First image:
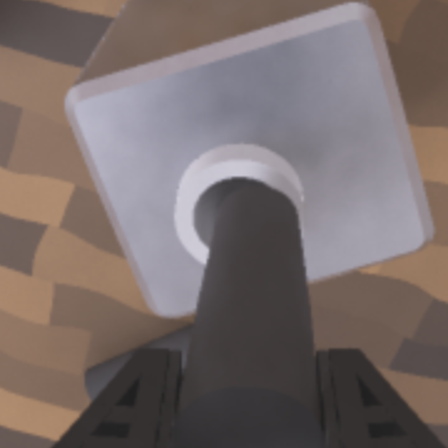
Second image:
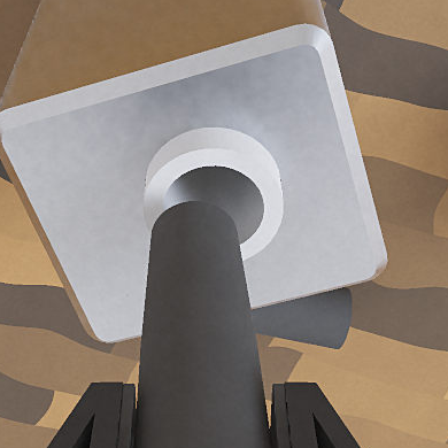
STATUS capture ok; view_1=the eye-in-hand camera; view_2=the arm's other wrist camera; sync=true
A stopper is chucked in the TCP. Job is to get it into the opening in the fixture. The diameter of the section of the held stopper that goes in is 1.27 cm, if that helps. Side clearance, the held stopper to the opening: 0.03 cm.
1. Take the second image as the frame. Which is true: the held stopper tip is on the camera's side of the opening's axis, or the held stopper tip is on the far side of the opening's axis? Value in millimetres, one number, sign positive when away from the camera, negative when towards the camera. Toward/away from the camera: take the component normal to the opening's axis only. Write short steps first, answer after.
The second image: leading end at x=194, y=237, opening at x=213, y=209
The first image: leading end at x=257, y=221, opening at x=240, y=219
Let g be the gap along the axis, d the offset away from the second image's camera, and s the offset to the right in the second image
s ≈ -2.4 mm
In the second image it looks 3.5 mm out along the axis: 0.54 g + 0.84 d + 0.02 s = 3.5
In the first image it looks 0.3 mm out along the axis: 0.48 g - 0.88 d + 0.02 s = 0.3
Solving: g = 3.9 mm, d = 1.7 mm
So: 1.7
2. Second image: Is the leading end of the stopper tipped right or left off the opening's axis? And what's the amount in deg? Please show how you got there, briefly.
Leading end at x=194, y=237
30 mm back along its center line: x=201, y=406
If it were straight, that would be at x=191, y=406
The difference has a component of 9.3 px right
At about 9.89 px/mm, that's 9.3 / 9.89 = 0.9 mm
Its back end leans asin(0.9 / 30) = 2° that way, so its leading end points left
So: 2 deg left
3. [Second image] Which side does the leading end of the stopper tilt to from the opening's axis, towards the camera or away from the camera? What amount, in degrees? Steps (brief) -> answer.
If it were straight, the stopper would be seen about 35° from end-on
It's seen about 35° from end-on
Its back end leans 35 - 35 = 0°
So: 0 deg
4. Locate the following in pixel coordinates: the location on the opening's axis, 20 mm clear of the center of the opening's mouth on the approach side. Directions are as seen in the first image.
x=238, y=299
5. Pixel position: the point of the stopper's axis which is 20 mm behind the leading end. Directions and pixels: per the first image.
x=253, y=305
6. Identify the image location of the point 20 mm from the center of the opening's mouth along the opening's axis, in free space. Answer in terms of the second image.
x=214, y=306
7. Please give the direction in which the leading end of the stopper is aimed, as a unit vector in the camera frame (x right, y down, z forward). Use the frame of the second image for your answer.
[-0.03, -0.54, 0.84]
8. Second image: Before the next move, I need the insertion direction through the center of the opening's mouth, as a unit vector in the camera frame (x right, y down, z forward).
[0.00, -0.54, 0.84]
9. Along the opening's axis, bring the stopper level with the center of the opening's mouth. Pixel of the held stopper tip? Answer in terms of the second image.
x=194, y=220
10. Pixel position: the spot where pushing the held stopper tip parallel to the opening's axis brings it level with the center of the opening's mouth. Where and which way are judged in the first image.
x=257, y=208
